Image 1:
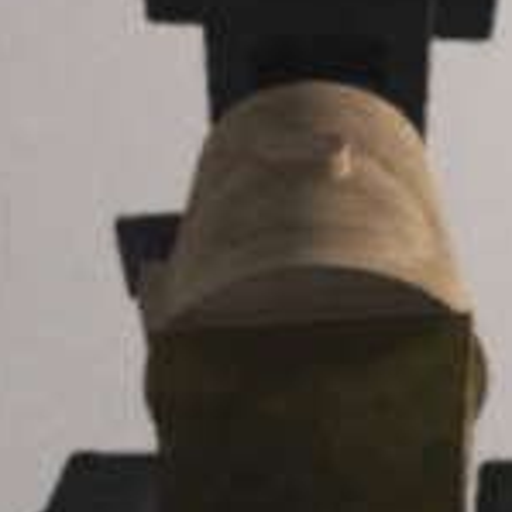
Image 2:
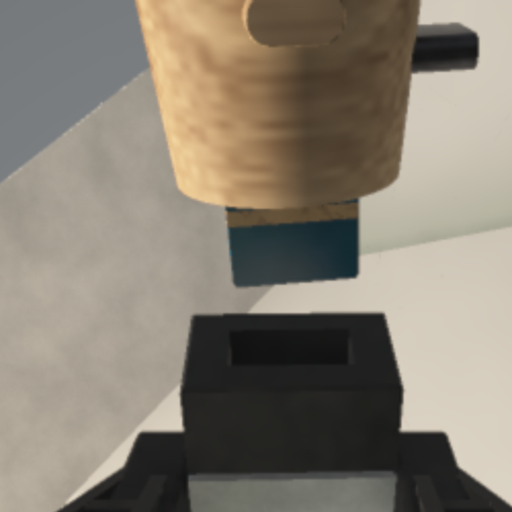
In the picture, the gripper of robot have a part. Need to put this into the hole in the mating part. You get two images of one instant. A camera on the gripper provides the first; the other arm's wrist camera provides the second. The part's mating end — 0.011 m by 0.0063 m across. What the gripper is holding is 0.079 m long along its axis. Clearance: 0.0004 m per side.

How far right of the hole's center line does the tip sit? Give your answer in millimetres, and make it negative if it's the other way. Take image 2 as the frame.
0.3
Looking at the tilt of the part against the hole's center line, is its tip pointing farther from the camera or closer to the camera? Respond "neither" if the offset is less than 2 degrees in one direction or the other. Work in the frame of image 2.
neither
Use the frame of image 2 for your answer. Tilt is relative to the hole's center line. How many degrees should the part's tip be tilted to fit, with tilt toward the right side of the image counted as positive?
-2°
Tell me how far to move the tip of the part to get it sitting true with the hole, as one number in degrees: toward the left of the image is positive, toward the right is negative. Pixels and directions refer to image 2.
2°
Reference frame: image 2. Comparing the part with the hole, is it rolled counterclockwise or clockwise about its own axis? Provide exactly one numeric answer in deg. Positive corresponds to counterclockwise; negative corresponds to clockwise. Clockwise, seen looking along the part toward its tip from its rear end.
4
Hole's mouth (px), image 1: (317, 72)
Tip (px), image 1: (311, 119)
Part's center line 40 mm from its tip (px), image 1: (317, 456)
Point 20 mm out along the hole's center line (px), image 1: (310, 203)
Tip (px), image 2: (293, 270)
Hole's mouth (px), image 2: (290, 346)
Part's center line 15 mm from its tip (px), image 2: (284, 89)
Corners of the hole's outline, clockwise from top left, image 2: (229, 330), (349, 328), (354, 364), (227, 365)
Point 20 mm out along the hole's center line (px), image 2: (288, 125)
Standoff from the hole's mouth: 7.6 mm
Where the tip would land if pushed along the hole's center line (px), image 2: (293, 346)
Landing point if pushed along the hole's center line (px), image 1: (314, 72)
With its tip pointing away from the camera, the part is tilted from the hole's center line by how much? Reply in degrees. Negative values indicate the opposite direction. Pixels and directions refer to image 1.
-1
